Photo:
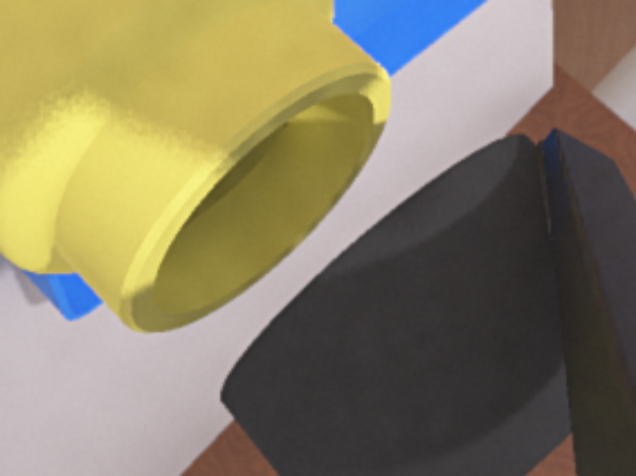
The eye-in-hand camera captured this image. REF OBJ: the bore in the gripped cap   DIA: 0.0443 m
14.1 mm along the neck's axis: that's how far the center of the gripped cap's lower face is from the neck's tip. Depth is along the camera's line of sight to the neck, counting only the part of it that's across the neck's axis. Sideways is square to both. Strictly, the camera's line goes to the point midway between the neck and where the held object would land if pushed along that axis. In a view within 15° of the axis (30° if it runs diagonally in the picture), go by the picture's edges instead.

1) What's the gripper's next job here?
Tilt the gripped cap's tail end 5° toward the top of the picture and 4° nearer to the camera, pivoting on its leading end. Move the gripped cap 3.8 mm toward the bottom of the picture and 4.5 mm nearer to the camera. Then guide it straight on.
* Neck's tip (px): [270, 205]
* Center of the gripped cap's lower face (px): [379, 268]
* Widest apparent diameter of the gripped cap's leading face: 404 px
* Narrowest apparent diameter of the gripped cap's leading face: 65 px
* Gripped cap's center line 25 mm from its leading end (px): [518, 430]
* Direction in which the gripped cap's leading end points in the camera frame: [-0.65, -0.72, 0.23]
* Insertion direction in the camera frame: [-0.71, -0.64, 0.28]
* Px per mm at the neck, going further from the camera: 2.7
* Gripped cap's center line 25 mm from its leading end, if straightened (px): [532, 416]
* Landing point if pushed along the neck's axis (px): [300, 191]
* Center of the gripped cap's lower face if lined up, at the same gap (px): [351, 285]
